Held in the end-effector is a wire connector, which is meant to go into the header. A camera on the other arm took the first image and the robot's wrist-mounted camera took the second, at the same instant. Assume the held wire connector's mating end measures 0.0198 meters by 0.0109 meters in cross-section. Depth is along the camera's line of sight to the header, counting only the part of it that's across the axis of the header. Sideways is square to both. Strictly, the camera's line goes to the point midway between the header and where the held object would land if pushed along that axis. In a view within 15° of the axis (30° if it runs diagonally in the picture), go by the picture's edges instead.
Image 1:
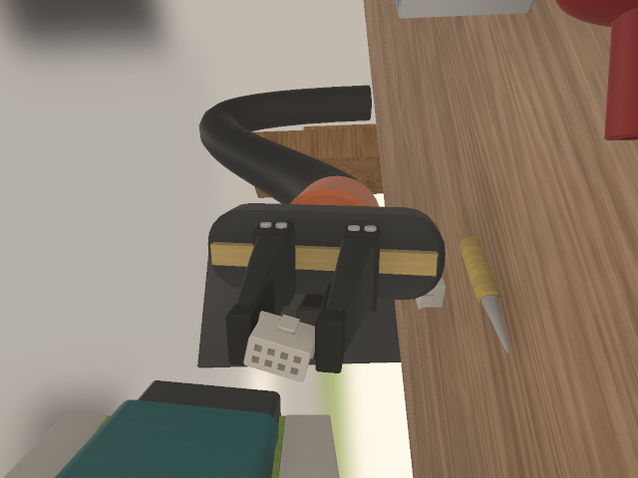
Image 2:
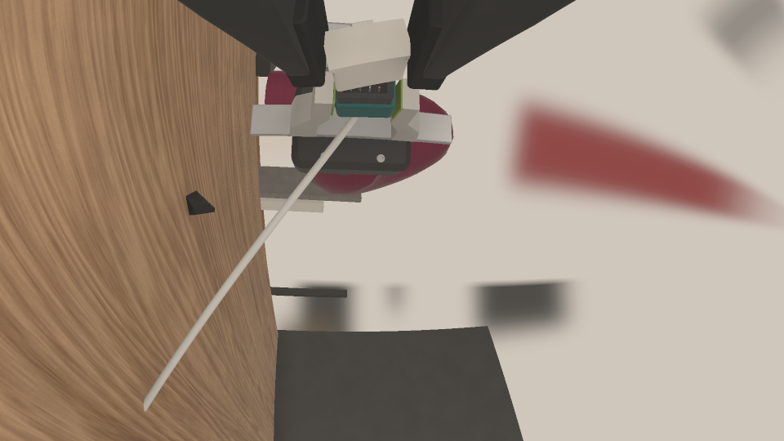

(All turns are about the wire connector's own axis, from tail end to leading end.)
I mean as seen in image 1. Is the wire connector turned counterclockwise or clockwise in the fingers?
clockwise
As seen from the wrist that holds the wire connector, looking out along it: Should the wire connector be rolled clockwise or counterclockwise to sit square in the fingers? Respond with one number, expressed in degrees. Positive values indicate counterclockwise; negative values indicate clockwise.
-14
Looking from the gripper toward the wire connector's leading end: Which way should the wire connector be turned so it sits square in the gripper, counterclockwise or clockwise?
clockwise
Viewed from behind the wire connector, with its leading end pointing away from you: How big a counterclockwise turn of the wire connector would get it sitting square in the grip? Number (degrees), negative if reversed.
-14
